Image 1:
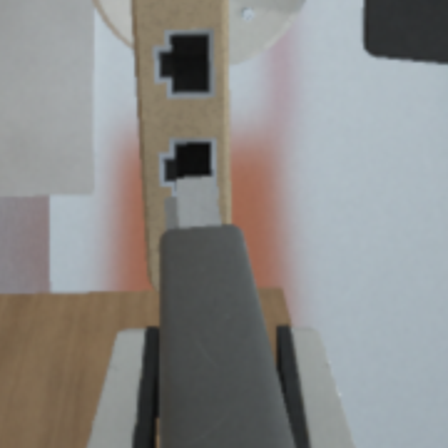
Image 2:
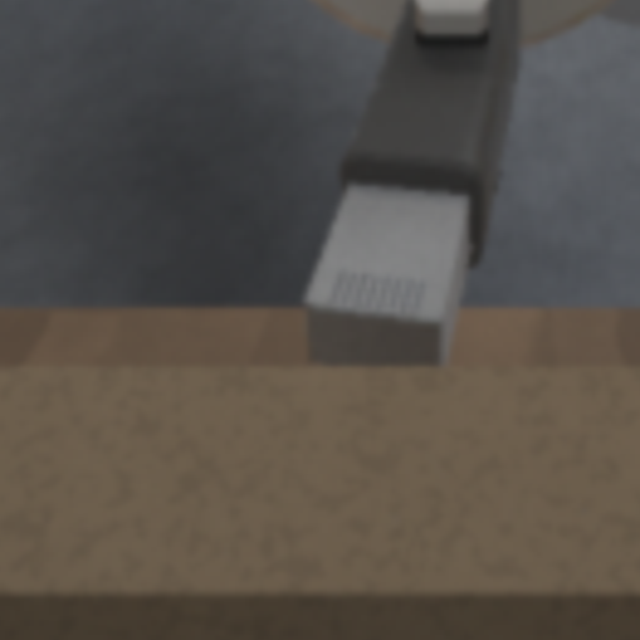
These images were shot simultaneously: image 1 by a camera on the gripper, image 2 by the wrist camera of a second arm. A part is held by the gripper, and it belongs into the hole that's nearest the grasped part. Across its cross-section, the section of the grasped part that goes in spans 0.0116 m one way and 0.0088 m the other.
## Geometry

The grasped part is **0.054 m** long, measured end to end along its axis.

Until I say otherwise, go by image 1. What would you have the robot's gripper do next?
Tilt the part's rear end 5° to the left and 9° further from the camera, pivoting on its tip. Shift the part 0.5 mm to the left and 1.1 mm nearer to the camera. Then guide it straight in.
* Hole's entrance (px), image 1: (193, 169)
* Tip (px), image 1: (195, 207)
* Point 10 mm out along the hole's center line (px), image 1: (192, 207)
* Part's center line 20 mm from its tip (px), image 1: (205, 290)
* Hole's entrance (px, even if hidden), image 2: (377, 436)
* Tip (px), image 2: (373, 344)
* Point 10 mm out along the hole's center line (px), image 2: (387, 337)
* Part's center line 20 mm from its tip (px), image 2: (420, 180)
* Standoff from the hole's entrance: 8.8 mm
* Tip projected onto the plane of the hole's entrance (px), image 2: (362, 431)
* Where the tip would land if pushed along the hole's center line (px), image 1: (196, 174)
